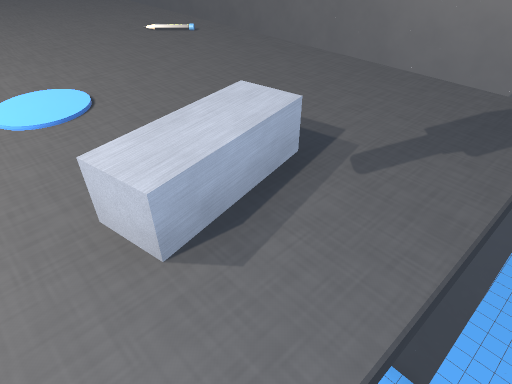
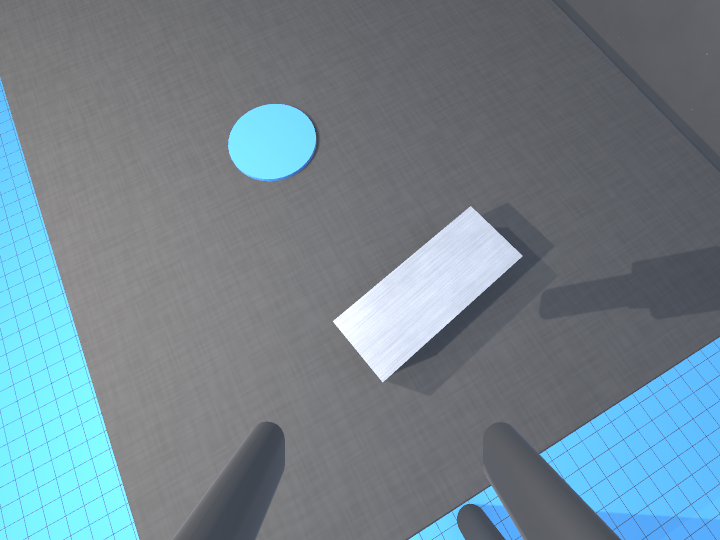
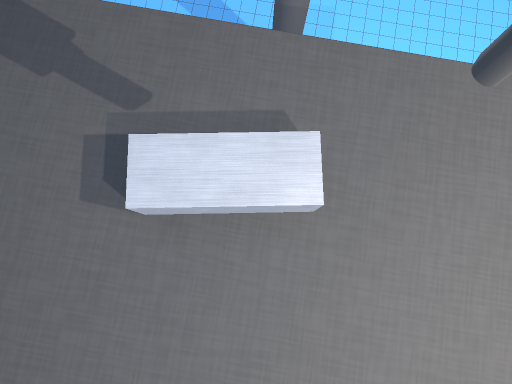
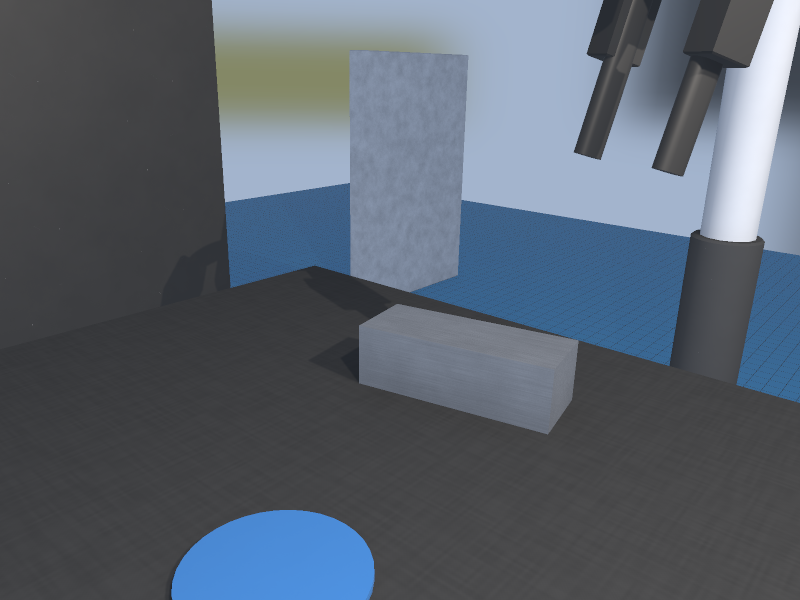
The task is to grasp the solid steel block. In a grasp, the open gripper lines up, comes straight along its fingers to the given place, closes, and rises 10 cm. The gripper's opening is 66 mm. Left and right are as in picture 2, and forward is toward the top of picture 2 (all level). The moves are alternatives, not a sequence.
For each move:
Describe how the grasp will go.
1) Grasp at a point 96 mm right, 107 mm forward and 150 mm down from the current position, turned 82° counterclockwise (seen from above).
It slips out of the fingers as they lift.
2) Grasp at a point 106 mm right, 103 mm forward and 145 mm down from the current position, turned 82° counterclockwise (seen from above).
It slips out of the fingers as they lift.
